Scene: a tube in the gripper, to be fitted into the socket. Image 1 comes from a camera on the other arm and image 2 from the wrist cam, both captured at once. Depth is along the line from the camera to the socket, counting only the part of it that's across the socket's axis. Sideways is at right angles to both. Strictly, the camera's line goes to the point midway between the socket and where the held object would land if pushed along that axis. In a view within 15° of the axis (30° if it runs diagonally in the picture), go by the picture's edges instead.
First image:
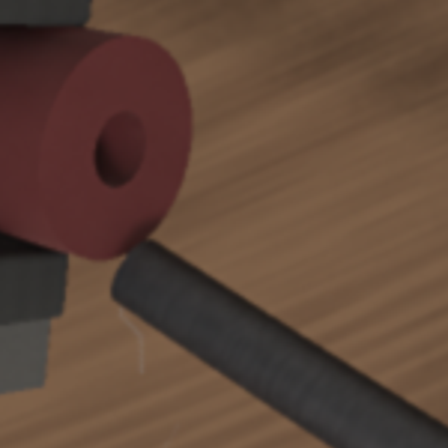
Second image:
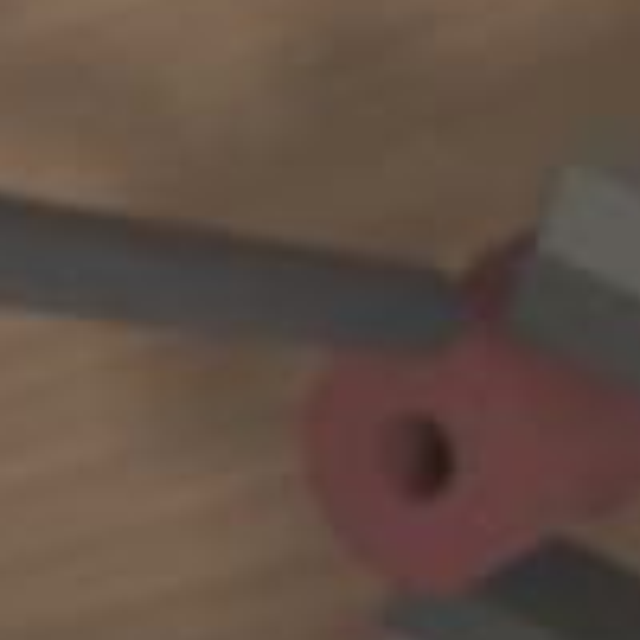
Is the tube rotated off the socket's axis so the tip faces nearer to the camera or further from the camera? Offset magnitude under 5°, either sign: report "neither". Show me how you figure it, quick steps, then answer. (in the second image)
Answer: Tip at (428, 313)
30 mm back along its center line: (210, 282)
If it were straight, that would be at (191, 426)
The difference has a component of 64.4 px nearer to the camera
At about 12.3 px/mm, that's 64.4 / 12.3 = 5.2 mm
Its rear end leans asin(5.2 / 30) = 10° that way, so its tip points further from the camera
Final answer: Further
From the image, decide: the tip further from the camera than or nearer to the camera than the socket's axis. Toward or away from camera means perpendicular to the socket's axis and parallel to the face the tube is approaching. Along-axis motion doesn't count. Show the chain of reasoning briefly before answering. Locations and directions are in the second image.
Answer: The second image: tip at (428, 313), socket at (415, 457)
The first image: tip at (135, 271), socket at (120, 149)
Let g be the gap along the axis, d the offset away from the second image's camera, and s the offset downward in the second image
s ≈ -9.0 mm
In the second image it looks -5.5 mm out along the axis: 0.58 g + 0.81 d + 0.03 s = -5.5
In the first image it looks 10.5 mm across the axis (down is positive): -0.9 d - 0.44 s = 10.5
Solving: g = 1.1 mm, d = -7.3 mm
Final answer: Nearer
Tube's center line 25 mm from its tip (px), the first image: (356, 416)
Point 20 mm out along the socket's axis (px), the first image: (306, 193)
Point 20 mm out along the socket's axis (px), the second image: (265, 538)
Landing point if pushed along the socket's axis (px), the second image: (436, 309)
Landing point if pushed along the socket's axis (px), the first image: (125, 268)
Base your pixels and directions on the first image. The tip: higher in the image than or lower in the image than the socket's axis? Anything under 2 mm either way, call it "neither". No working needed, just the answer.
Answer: Lower
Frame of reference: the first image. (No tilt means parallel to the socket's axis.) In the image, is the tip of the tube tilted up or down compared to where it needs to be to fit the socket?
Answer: up
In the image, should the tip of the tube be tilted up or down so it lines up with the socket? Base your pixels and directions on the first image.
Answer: down
